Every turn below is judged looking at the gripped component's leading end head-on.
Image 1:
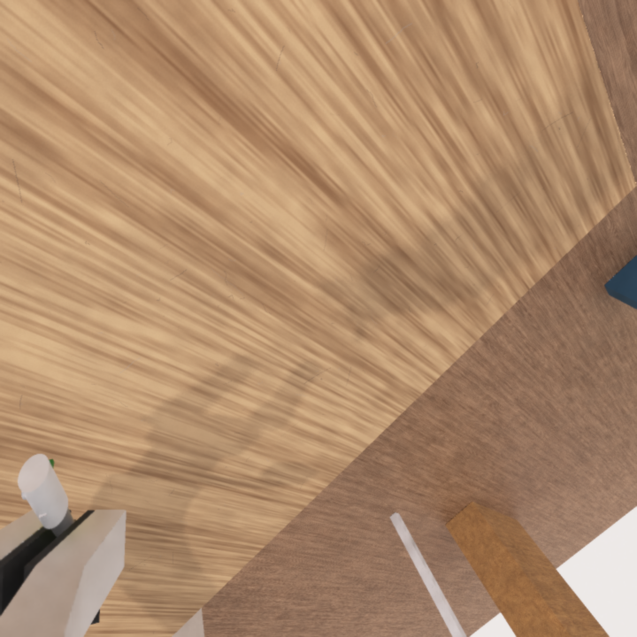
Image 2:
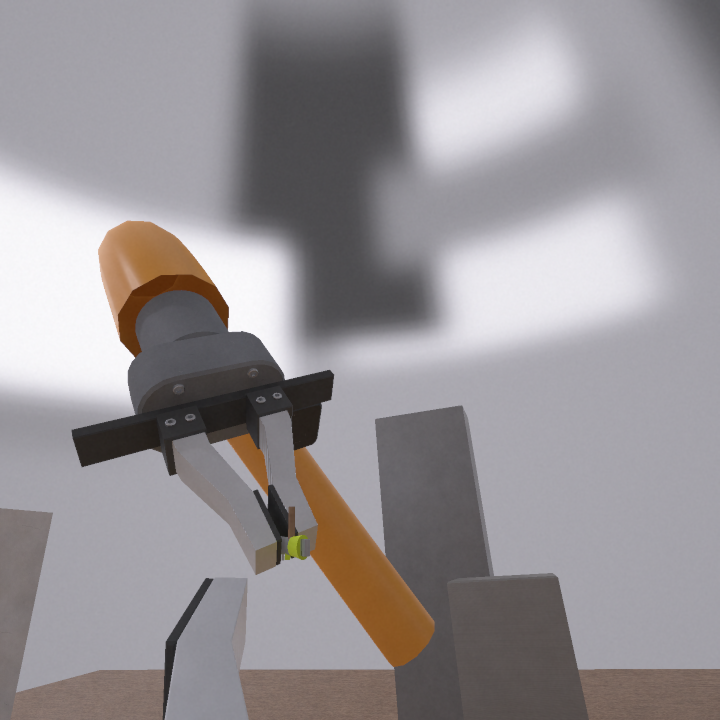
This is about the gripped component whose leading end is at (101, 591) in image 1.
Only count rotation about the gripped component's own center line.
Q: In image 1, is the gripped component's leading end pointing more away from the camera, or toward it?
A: away

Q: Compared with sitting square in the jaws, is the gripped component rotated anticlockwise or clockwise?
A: clockwise

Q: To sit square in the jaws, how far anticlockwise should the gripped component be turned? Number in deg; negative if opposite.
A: 19
